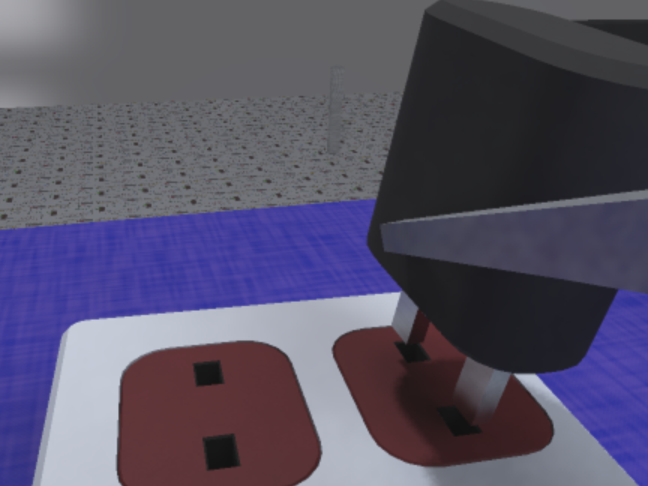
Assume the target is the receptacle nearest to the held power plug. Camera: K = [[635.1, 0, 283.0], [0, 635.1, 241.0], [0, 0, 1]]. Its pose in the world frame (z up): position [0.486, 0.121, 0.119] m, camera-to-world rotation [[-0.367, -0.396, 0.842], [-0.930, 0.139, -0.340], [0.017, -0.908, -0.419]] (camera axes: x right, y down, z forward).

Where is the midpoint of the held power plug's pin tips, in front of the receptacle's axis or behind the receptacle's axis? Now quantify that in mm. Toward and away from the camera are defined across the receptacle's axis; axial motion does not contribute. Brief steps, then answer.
Tip at (435, 371), receptacle at (433, 382)
Gap along the axis ≈ 4.5 mm
Pushed straight in, it lands at (432, 390)
Its miss has a component of 8.0 px toward the viewer
Scale that way ≈ 3.1 px/mm
Offset = 8.0 / 3.1 = 2.6 mm
Answer: In front, 2.6 mm
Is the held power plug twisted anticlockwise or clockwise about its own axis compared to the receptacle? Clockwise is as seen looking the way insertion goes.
Anticlockwise
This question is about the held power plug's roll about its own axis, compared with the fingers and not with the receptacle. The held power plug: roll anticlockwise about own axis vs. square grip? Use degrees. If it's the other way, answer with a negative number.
5
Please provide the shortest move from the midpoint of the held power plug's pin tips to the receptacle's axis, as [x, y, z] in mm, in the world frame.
[2.1, -1.6, 0.0]
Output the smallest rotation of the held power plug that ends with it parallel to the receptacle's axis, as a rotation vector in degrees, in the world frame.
[-6, 7, 0]
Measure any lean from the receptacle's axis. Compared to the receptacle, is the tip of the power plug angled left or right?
Left.
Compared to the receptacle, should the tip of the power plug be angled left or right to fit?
Right.
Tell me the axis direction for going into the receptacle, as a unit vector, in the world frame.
[0.00, 0.00, -1.00]
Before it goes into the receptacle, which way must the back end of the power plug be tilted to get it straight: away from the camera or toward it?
The back end must be tilted 2° away from the camera.
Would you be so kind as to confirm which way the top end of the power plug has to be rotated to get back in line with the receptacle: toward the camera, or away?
Away
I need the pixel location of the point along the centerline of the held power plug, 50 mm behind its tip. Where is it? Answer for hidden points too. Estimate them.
(525, 119)
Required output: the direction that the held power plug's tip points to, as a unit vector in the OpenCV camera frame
[-0.16, 0.86, 0.48]
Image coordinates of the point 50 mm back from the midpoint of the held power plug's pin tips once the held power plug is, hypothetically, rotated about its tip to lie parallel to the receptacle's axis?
(473, 109)
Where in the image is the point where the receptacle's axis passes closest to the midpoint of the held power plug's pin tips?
(436, 363)
